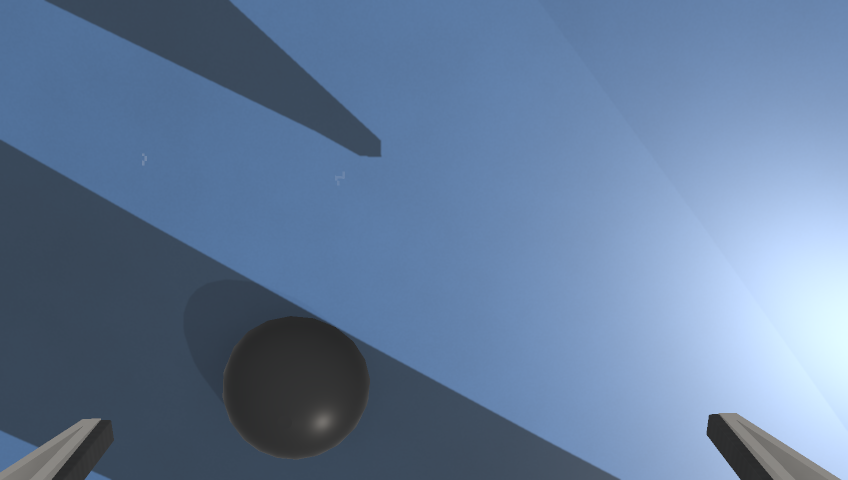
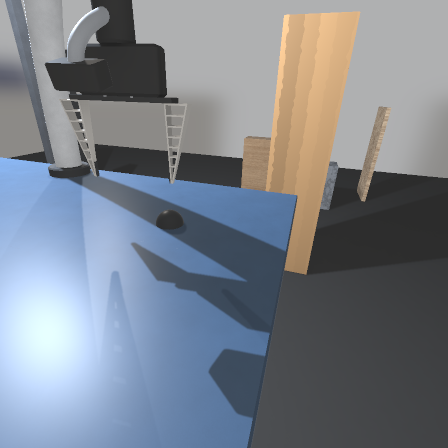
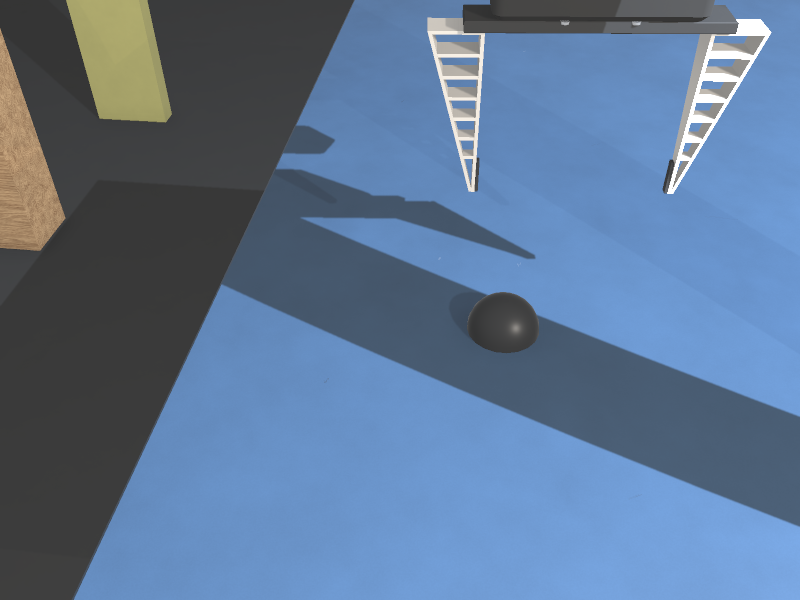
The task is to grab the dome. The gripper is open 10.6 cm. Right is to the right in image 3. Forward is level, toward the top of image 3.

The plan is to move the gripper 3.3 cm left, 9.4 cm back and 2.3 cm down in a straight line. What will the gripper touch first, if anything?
Nothing
